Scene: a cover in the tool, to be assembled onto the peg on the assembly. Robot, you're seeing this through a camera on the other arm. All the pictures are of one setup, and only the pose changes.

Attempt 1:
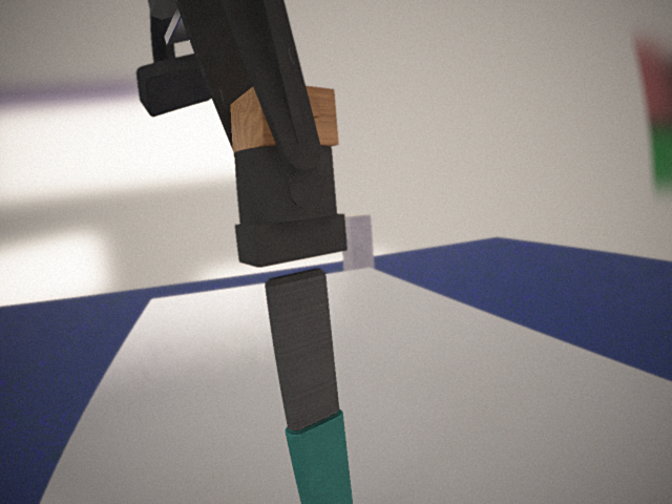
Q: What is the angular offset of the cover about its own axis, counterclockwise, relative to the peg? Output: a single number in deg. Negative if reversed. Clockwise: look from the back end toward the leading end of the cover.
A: 0

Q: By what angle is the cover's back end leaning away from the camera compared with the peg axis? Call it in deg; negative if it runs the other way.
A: 0

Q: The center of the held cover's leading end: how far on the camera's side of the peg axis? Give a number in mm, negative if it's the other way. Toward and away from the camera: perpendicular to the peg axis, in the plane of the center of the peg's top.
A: 0.0

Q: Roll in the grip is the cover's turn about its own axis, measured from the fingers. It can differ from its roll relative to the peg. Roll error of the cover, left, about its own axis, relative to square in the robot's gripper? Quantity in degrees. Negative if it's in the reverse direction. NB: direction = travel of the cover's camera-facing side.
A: 0

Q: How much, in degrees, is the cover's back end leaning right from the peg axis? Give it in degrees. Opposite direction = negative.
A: 0

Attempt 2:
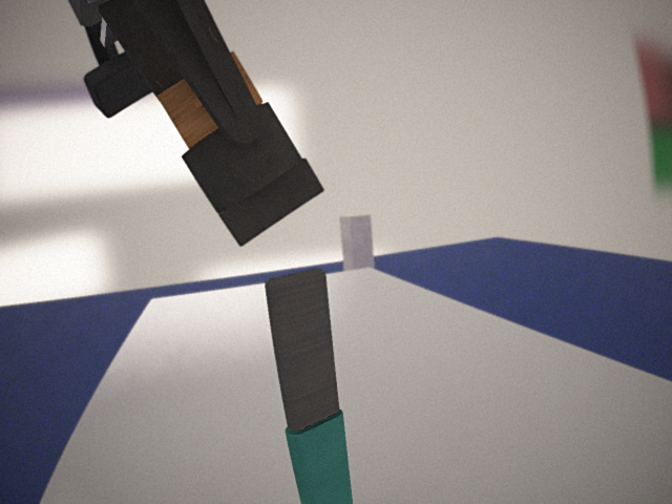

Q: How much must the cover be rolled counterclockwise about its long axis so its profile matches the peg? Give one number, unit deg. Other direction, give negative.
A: 19

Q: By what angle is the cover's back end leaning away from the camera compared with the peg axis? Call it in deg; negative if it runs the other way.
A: -11

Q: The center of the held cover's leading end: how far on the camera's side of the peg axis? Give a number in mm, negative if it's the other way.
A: -6.4

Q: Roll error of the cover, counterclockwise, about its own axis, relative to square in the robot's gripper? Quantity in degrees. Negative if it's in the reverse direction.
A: -18

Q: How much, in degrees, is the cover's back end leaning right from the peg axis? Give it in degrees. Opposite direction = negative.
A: -26

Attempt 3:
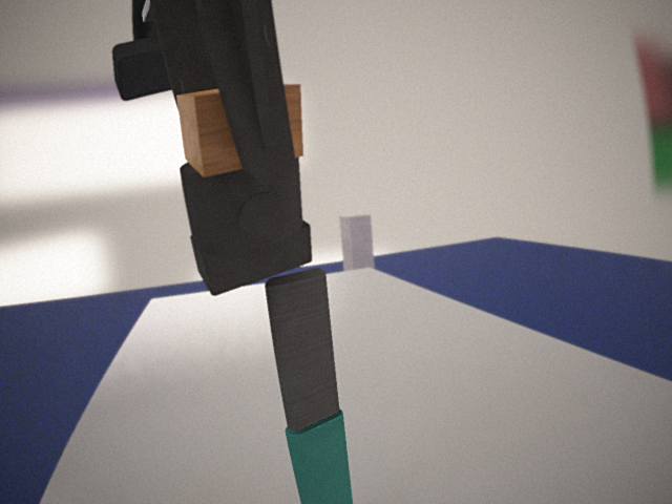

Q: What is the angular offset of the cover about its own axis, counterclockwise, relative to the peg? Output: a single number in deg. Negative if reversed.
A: -4

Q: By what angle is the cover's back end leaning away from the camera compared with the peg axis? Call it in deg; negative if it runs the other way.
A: -21

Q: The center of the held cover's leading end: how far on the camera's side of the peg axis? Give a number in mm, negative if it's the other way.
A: 6.7

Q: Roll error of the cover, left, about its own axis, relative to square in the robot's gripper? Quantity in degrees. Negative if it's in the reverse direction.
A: 4

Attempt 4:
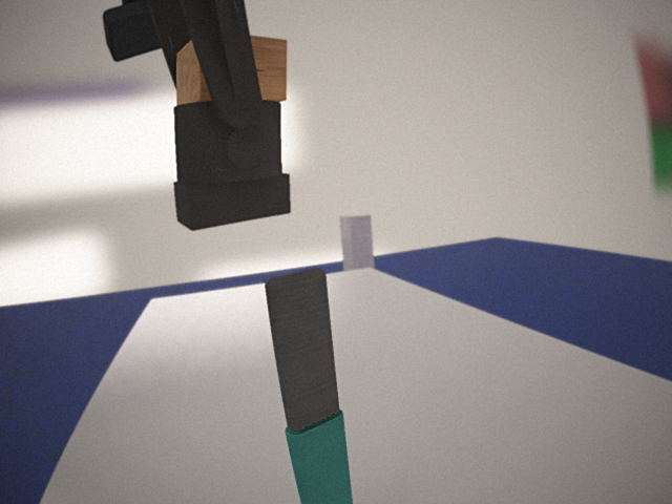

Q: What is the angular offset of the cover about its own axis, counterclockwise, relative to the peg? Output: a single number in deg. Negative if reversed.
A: 3

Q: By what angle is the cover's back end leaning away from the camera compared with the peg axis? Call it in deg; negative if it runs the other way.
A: -10

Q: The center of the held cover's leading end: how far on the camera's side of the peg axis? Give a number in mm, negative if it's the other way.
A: 3.6

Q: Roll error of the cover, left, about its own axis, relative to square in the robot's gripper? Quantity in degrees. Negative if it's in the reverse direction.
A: -3

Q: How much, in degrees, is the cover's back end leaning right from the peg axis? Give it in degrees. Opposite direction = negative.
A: 2

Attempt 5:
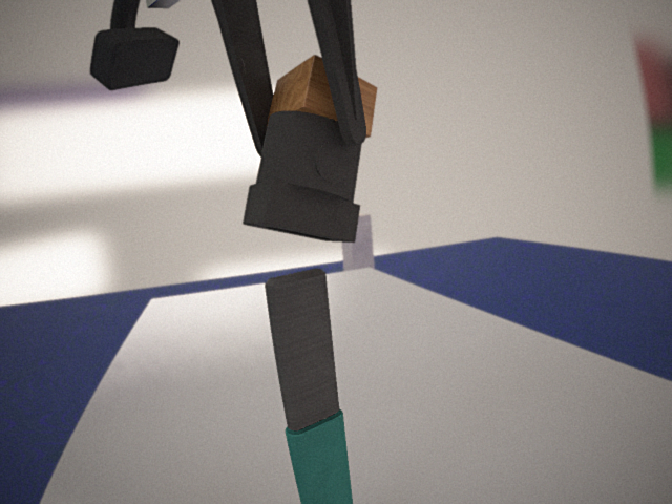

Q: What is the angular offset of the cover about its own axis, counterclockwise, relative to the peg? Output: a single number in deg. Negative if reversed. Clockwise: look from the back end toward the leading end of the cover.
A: 0

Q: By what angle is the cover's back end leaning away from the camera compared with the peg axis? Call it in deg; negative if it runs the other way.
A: 10

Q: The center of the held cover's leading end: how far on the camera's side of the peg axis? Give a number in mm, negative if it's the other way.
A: 4.8

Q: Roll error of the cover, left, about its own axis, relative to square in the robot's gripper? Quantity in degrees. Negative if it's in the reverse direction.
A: 23

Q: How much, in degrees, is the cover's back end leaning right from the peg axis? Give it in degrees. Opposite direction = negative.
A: 15

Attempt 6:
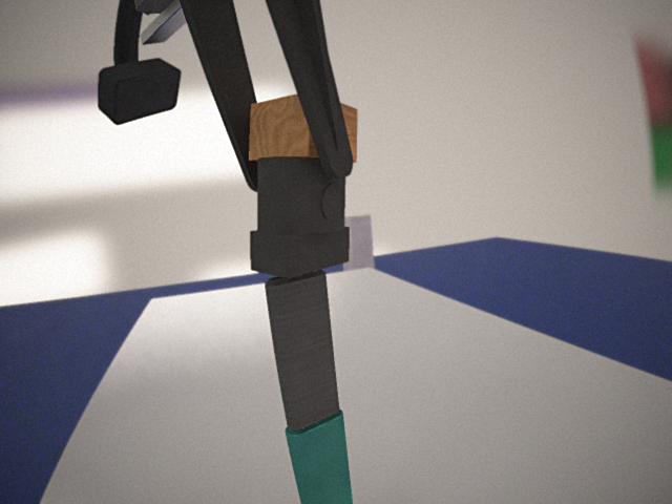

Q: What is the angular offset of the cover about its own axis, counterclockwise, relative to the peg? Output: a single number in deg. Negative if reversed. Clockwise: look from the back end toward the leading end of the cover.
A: 19

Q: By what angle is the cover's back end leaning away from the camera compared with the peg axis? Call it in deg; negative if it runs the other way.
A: -1

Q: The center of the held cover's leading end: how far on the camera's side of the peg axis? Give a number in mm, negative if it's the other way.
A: -1.5

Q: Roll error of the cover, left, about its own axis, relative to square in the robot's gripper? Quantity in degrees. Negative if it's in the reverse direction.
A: -2

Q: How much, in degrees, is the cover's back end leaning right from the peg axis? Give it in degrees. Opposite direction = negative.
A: 6

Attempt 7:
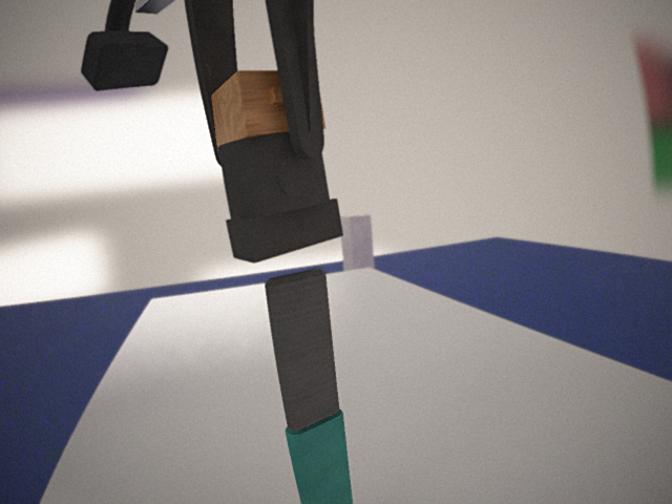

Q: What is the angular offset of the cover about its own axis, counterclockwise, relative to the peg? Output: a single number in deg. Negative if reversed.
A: 1

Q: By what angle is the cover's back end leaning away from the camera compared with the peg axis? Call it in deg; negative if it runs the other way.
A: -3

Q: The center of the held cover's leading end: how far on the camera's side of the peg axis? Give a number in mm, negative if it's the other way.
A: 2.6

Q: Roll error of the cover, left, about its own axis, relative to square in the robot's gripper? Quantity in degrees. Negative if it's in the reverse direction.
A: 21

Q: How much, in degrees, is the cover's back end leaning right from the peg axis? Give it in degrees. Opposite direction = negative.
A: -5

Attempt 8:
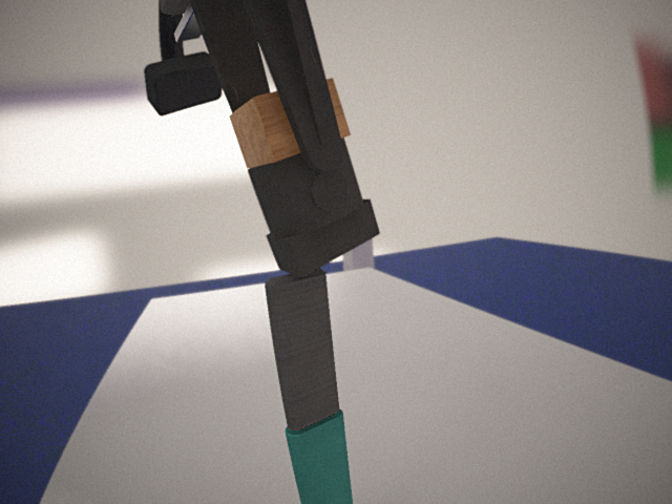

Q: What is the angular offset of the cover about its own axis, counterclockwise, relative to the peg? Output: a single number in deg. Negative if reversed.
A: -4

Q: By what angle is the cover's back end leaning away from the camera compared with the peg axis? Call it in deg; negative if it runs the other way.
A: -10

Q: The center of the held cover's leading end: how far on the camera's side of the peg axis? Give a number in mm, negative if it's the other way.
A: -2.5

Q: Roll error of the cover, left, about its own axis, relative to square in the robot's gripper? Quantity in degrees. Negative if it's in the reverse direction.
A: 4

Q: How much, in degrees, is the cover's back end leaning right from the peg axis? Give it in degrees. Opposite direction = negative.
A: -14
